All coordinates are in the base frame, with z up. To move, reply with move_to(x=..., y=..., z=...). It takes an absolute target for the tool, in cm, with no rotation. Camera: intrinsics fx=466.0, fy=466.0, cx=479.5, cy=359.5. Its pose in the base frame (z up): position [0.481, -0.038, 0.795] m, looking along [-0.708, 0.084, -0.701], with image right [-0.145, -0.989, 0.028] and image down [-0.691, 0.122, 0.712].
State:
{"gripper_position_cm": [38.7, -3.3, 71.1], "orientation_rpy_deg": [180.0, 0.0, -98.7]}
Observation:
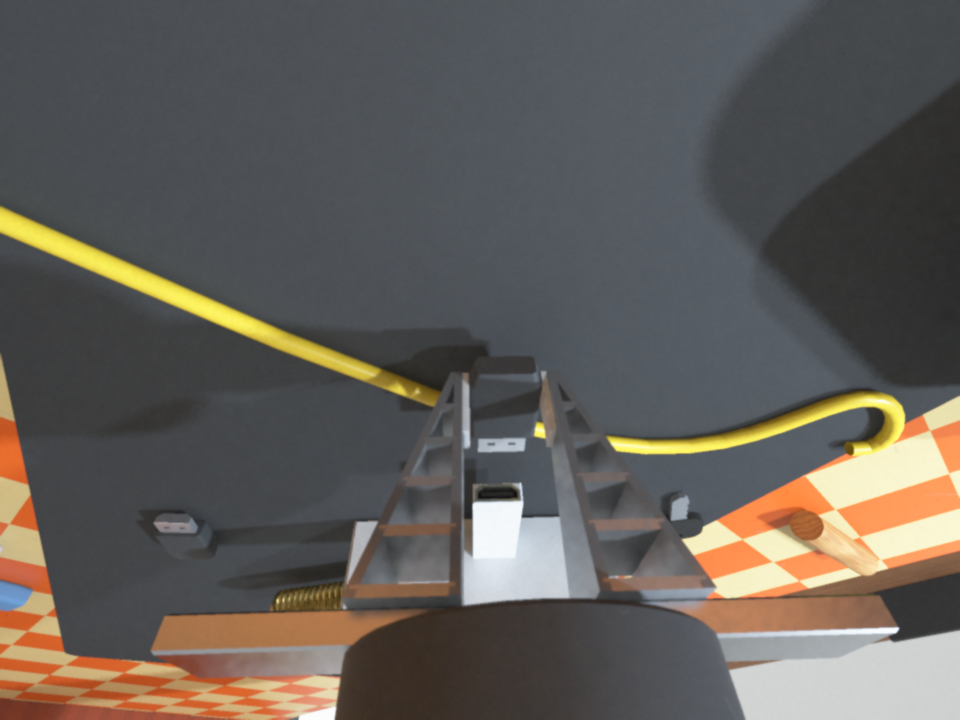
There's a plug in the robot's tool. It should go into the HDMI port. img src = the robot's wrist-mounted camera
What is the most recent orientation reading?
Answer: [180.0, 0.0, -98.7]

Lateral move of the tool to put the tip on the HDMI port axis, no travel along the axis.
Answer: move_to(x=38.7, y=-3.3, z=71.1)
